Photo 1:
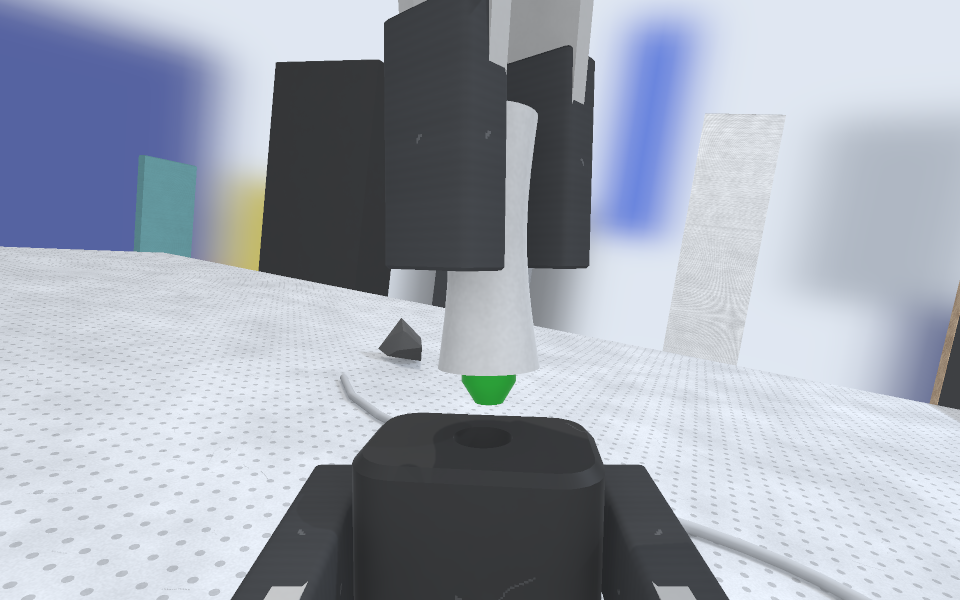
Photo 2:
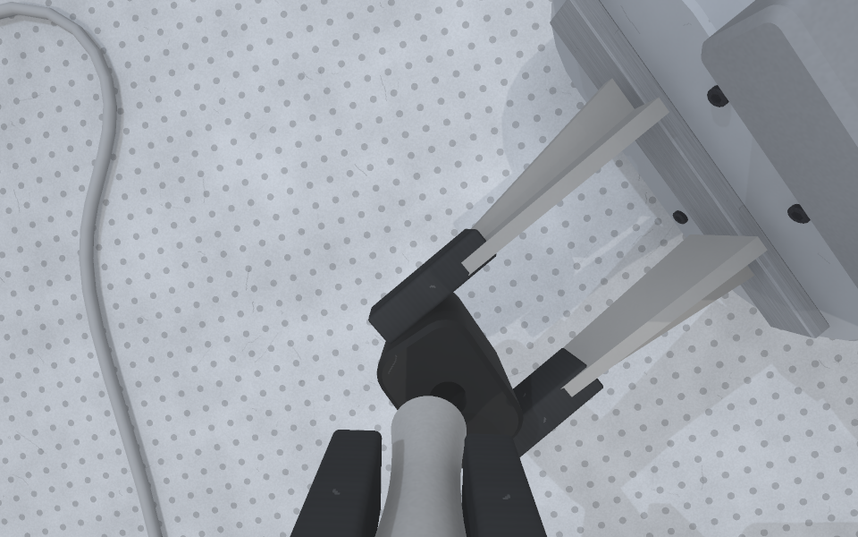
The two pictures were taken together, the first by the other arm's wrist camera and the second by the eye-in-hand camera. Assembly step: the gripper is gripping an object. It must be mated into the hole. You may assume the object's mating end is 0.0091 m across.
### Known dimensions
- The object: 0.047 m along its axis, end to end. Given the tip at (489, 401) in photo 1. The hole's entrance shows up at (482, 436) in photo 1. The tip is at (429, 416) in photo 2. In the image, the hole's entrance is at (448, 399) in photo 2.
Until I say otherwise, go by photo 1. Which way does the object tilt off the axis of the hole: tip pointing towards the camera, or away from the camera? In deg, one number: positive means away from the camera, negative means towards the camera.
-3
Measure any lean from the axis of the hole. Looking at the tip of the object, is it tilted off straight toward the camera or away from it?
Toward
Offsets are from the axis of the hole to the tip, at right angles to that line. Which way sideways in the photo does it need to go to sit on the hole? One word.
left
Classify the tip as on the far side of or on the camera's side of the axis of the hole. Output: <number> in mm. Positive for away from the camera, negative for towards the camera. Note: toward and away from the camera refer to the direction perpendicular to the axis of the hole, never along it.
5
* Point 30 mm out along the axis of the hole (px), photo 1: (484, 246)
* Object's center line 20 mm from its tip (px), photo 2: (425, 471)
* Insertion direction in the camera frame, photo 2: [0.00, -0.15, 0.99]
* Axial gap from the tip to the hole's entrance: 4 mm
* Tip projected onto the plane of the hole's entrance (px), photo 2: (429, 408)
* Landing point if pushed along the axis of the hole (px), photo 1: (488, 426)
